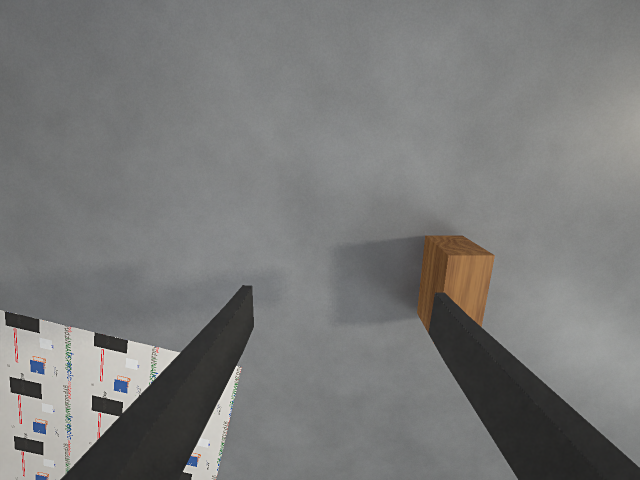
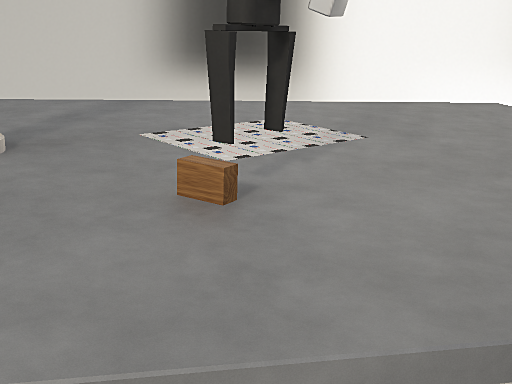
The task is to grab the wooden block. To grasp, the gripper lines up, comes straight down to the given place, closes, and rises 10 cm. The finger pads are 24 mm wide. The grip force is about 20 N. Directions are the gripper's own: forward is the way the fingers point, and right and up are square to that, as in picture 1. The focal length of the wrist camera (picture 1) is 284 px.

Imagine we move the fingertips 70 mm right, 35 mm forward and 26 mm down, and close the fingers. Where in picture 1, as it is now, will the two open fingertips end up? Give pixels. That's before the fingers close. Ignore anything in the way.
(376, 318) and (516, 323)

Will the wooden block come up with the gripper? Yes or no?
Yes
